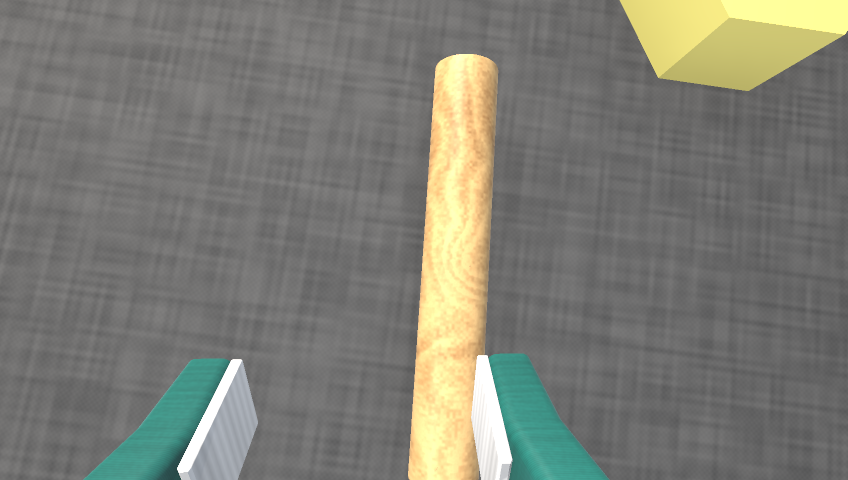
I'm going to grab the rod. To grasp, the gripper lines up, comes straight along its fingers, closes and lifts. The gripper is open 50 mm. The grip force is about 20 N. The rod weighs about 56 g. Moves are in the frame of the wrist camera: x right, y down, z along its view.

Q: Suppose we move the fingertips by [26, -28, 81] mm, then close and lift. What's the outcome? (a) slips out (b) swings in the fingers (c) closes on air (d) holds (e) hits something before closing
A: d

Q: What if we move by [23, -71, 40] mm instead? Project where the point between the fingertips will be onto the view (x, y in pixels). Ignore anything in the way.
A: [452, 124]

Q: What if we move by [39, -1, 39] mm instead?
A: [503, 344]
